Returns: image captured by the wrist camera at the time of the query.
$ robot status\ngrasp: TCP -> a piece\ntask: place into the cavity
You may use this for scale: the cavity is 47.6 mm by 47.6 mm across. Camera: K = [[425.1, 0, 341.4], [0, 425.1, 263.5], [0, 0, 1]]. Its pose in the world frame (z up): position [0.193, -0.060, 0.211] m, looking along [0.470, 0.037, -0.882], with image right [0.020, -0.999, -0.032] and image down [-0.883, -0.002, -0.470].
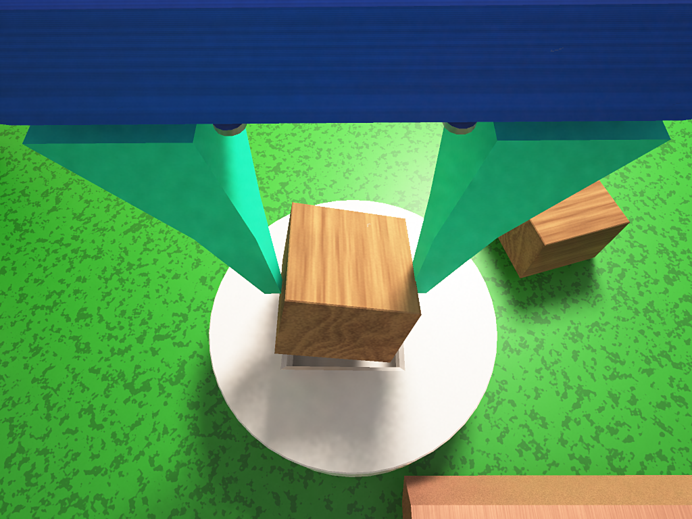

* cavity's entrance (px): (343, 312)
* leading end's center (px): (332, 309)
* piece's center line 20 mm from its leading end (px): (343, 280)
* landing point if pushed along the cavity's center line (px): (334, 319)

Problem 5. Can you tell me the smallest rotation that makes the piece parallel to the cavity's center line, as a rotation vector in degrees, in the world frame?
[-14, -12, 0]

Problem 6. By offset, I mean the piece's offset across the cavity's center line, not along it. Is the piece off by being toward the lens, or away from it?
Toward the lens, 2.8 mm.

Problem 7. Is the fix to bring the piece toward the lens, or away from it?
Away from the lens, 2.8 mm.

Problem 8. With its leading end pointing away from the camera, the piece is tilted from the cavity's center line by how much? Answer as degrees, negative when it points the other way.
-10

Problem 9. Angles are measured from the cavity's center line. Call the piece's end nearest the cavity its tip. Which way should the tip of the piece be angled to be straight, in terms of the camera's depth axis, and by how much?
Away from the camera, 10°

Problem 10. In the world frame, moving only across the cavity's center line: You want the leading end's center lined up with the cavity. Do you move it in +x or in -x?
+x

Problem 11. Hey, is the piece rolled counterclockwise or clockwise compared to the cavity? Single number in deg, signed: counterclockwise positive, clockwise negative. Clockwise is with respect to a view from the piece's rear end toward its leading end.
1

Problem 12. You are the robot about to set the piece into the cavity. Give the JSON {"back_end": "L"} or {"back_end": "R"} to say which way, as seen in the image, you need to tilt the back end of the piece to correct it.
{"back_end": "L"}

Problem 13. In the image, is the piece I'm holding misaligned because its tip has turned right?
No

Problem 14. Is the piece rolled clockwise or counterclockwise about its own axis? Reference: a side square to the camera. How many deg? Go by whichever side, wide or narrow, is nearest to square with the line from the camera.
17° counterclockwise
